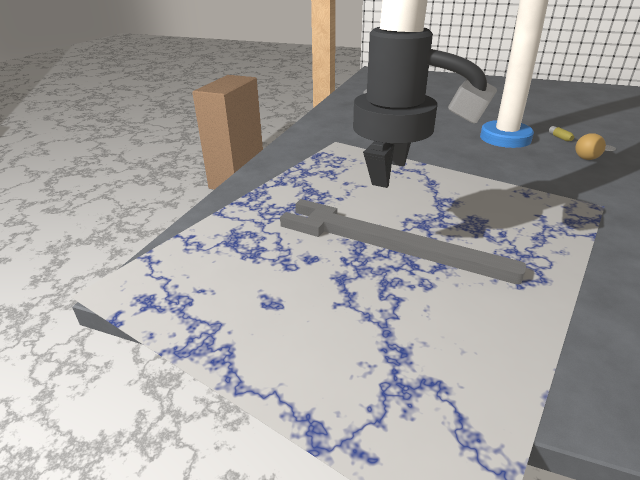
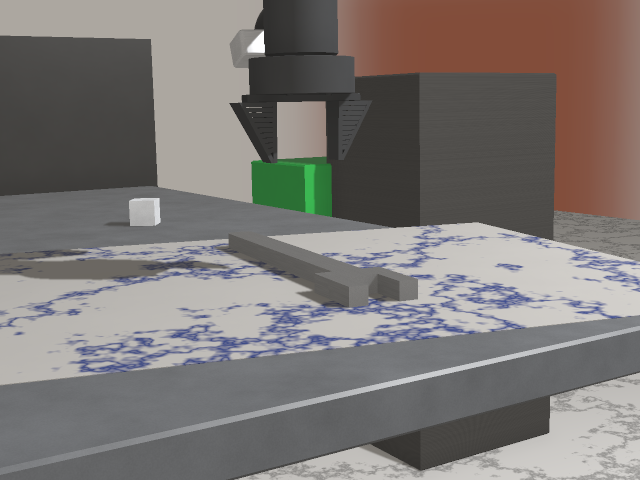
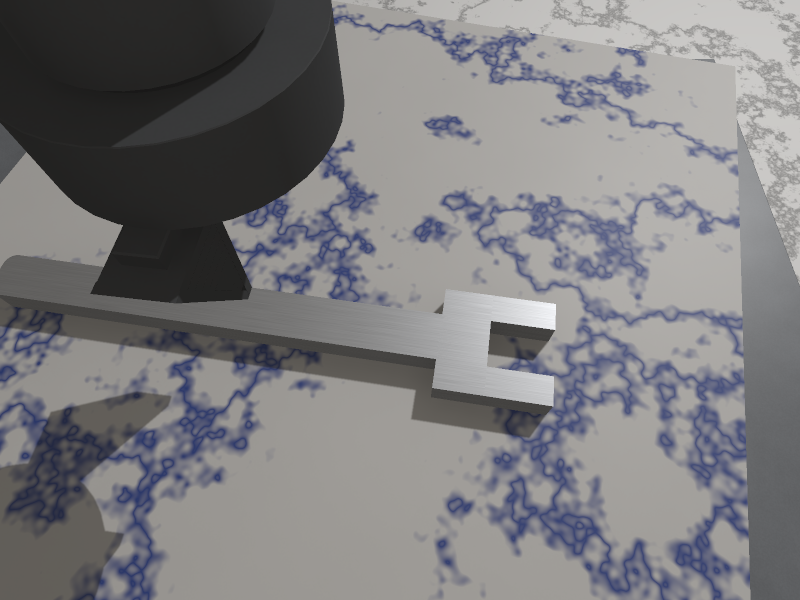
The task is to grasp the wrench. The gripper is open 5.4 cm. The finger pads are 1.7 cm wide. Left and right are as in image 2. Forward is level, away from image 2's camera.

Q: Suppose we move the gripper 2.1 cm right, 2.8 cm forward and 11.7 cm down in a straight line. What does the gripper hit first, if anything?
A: The wrench
